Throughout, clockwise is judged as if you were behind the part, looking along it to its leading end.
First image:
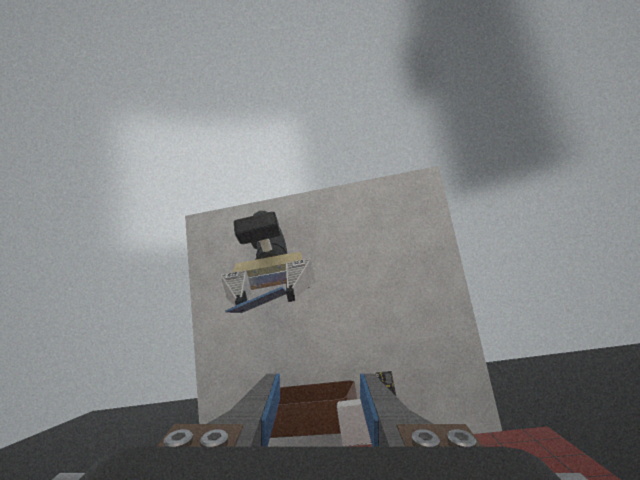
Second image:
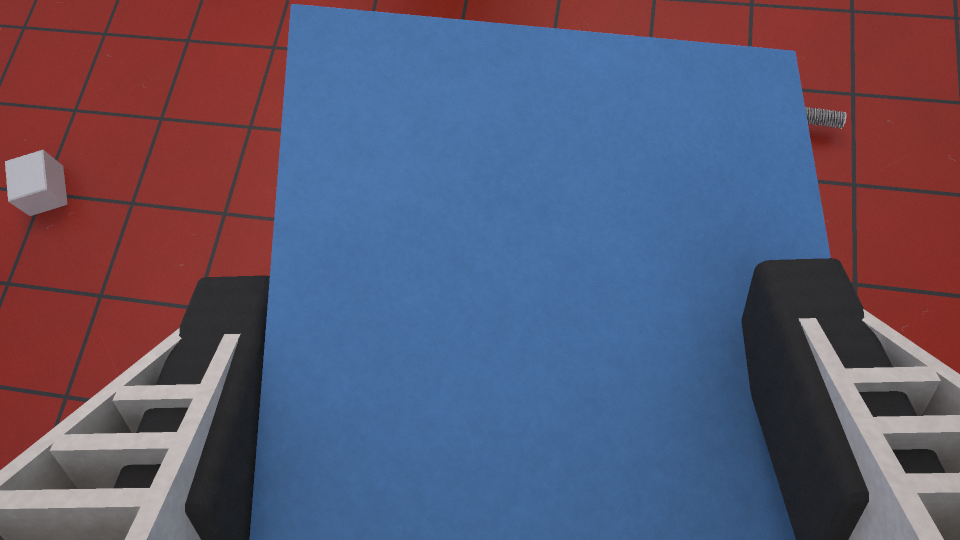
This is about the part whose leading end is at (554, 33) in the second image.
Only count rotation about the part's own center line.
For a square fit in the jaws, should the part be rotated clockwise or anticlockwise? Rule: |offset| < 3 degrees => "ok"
Anticlockwise
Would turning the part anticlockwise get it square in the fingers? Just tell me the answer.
Yes
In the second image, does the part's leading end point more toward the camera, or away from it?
Away
